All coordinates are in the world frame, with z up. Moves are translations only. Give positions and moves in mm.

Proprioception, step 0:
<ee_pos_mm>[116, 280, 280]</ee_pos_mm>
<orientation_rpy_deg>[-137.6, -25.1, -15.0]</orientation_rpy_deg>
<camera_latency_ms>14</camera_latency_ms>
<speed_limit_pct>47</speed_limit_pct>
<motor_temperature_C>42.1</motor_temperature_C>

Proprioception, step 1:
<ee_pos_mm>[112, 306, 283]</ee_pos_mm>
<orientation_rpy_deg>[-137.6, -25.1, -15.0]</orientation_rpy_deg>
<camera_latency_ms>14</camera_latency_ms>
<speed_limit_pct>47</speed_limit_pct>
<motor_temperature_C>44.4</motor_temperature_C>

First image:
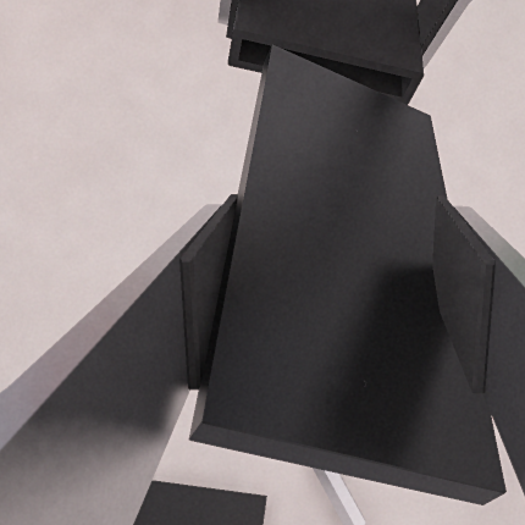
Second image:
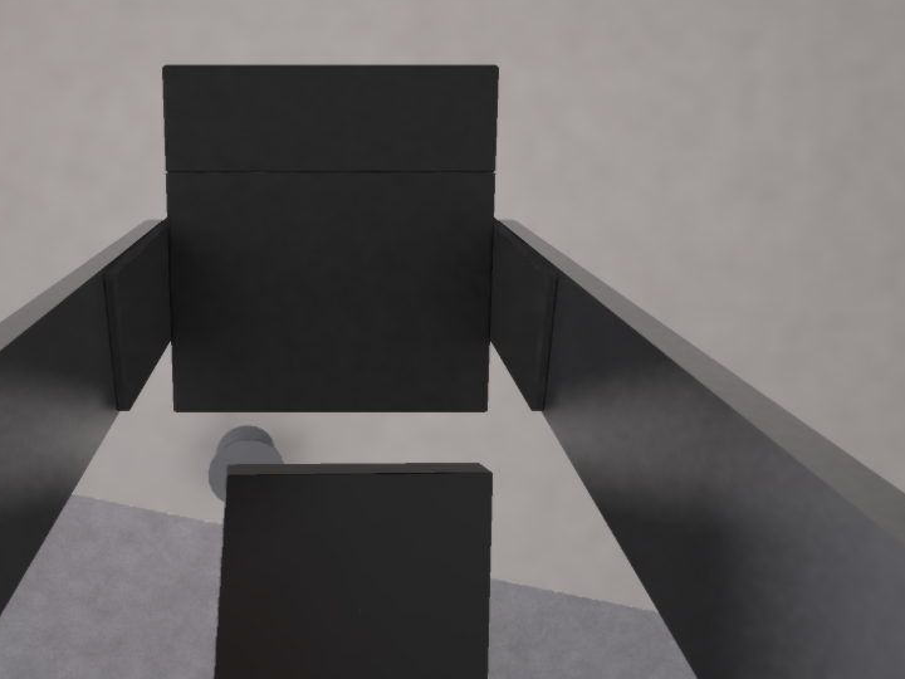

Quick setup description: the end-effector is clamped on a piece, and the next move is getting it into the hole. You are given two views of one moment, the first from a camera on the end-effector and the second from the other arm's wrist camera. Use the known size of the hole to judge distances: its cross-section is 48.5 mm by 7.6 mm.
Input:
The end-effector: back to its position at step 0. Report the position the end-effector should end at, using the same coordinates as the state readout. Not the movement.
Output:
[116, 280, 280]

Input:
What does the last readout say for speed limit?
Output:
47%

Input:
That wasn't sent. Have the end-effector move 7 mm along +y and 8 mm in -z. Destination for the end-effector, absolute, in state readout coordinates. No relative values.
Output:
[112, 313, 275]
